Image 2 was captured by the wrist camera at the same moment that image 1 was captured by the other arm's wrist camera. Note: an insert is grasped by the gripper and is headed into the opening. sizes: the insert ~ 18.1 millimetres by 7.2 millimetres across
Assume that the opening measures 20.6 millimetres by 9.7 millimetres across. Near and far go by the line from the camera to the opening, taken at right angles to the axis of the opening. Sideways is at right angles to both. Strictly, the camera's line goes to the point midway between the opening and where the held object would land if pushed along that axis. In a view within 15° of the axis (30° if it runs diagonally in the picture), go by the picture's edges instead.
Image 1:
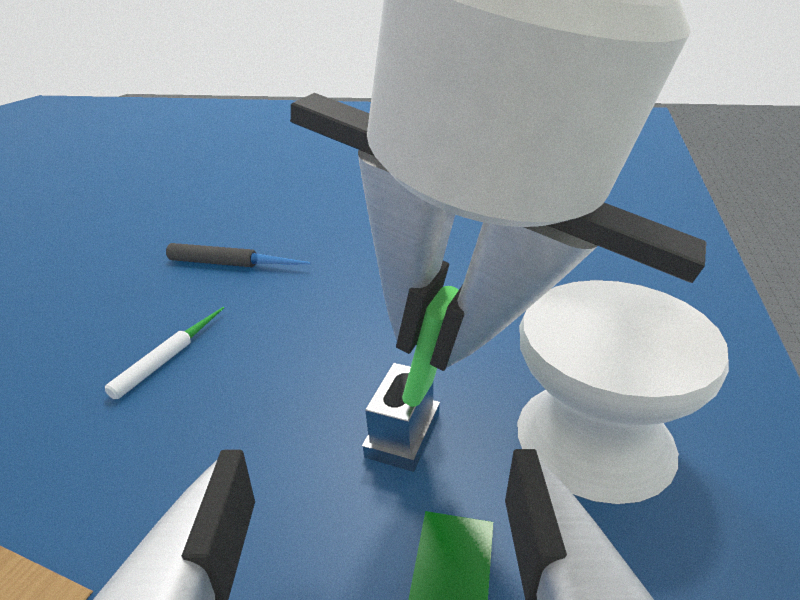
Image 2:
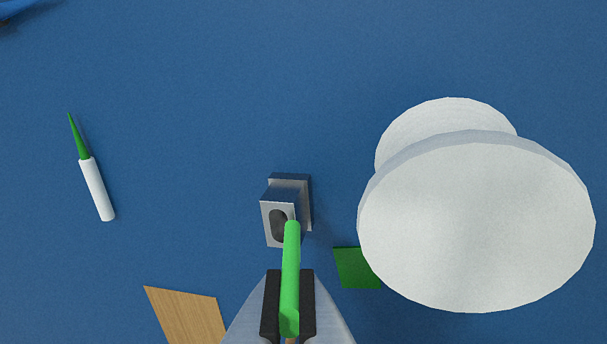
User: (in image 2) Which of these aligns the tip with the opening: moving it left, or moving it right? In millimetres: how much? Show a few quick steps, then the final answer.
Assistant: Tip at (292, 234), opening at (279, 226)
Gap along the axis ≈ 3.7 mm
Pushed straight in, it lands at (294, 229)
Its miss has a component of 15.3 px right
Scale that way ≈ 2.04 px/mm
Offset = 15.3 / 2.04 = 7.5 mm
Answer: 7.5 mm left
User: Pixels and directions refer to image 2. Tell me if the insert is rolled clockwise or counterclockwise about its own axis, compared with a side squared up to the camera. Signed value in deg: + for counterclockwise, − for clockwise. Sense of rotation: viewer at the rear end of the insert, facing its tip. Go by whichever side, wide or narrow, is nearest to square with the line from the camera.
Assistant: 3
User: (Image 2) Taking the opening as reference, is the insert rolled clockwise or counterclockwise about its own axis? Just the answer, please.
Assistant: Clockwise
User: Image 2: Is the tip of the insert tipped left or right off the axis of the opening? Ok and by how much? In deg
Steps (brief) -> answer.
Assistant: Tip at (292, 234)
30 mm back along its center line: (290, 286)
If it were straight, that would be at (271, 281)
The difference has a component of 19.3 px right
At about 2.52 px/mm, that's 19.3 / 2.52 = 7.7 mm
Its rear end leans asin(7.7 / 30) = 15° that way, so its tip points left
Answer: 15° left
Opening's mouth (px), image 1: (400, 389)
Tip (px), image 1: (418, 388)
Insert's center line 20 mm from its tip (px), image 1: (428, 354)
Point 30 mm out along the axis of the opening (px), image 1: (396, 328)
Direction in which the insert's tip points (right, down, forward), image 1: [-0.16, 0.72, 0.67]
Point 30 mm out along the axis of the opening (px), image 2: (256, 270)
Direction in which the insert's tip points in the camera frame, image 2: [0.00, -0.53, 0.85]
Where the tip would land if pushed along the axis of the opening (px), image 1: (418, 395)
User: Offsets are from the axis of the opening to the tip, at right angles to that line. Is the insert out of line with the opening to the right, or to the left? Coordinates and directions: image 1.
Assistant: right
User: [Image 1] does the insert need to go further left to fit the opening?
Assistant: yes
